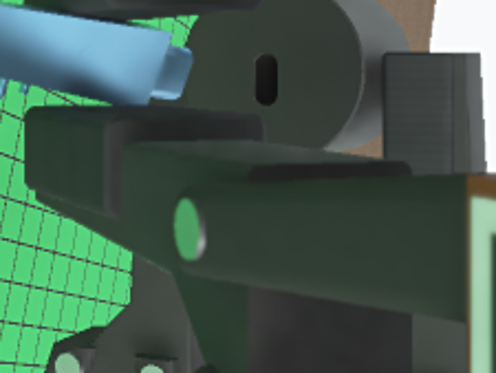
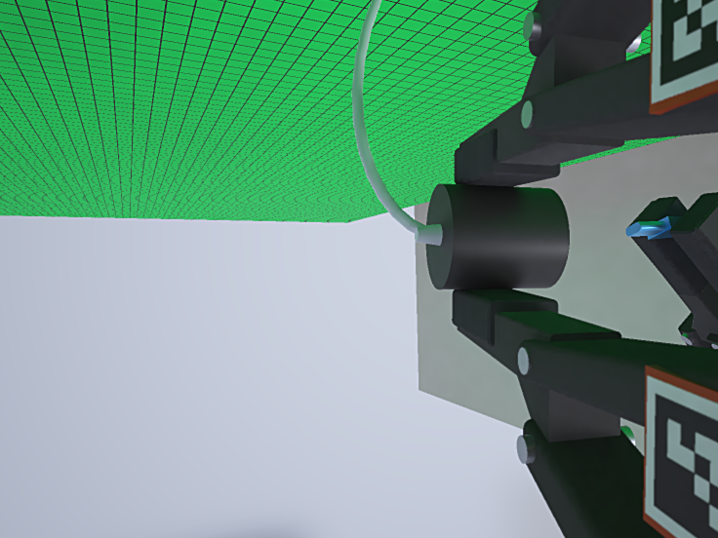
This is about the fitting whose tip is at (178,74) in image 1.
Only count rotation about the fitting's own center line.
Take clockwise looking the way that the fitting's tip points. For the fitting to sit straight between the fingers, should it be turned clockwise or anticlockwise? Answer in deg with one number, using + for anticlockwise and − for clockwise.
+19
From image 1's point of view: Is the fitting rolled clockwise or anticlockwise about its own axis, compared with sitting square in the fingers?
clockwise
